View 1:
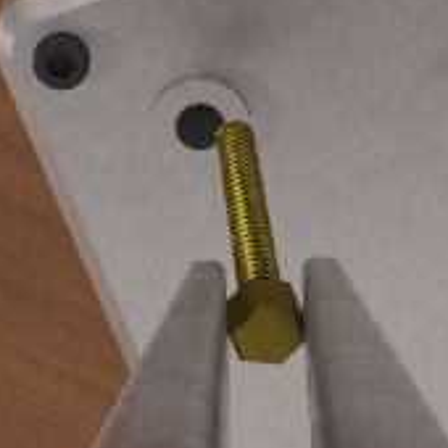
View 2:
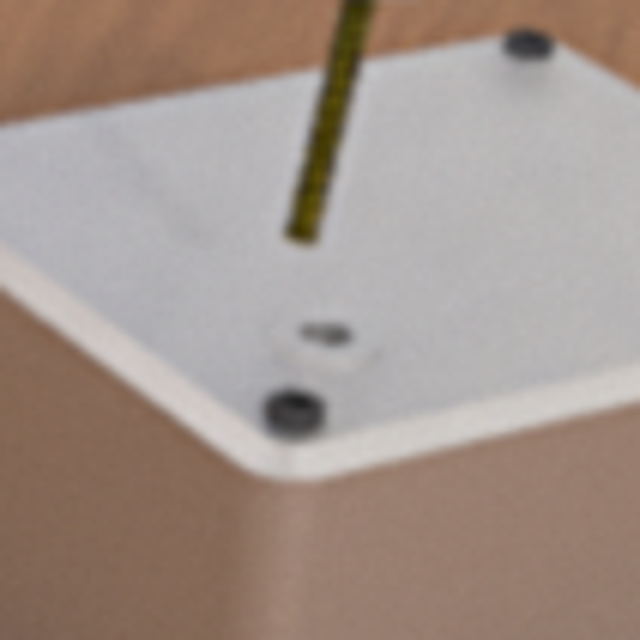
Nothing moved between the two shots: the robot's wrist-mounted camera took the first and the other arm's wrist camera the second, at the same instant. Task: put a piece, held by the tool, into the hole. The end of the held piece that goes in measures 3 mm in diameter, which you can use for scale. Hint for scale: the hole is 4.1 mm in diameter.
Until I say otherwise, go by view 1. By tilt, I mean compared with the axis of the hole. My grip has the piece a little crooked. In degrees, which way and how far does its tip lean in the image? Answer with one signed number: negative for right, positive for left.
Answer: 4°
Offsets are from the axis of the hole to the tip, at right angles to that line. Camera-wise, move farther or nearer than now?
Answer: Farther
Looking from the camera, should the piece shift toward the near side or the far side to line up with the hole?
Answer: Far side
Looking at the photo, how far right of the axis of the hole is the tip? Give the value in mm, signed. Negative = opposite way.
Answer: +2.7
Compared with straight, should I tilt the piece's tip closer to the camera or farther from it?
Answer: Farther from the camera.
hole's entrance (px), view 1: (200, 126)
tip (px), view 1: (234, 135)
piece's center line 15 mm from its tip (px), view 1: (254, 253)
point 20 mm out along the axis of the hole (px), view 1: (199, 239)
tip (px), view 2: (299, 240)
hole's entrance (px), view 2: (327, 333)
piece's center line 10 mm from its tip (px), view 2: (331, 113)
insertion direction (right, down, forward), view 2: [-0.10, 0.92, 0.37]
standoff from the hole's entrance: 6.4 mm
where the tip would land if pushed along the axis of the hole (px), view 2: (291, 318)
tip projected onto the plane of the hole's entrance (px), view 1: (233, 103)
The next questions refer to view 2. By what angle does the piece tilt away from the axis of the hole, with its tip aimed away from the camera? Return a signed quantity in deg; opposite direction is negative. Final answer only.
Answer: -7
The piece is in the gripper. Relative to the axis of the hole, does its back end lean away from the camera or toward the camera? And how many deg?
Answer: away, 7 degrees
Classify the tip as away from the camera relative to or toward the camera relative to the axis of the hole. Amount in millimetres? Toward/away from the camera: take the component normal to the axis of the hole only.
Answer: away, 1.9 mm
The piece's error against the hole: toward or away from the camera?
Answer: Away
